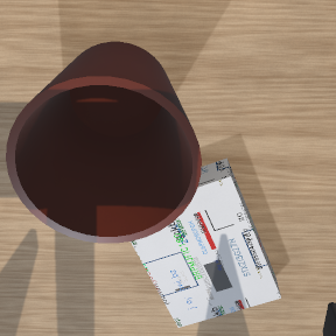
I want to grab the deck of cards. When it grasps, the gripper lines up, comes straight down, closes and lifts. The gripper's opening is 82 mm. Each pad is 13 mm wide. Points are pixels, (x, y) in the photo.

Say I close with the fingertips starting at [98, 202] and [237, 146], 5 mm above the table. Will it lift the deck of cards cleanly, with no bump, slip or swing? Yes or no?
No
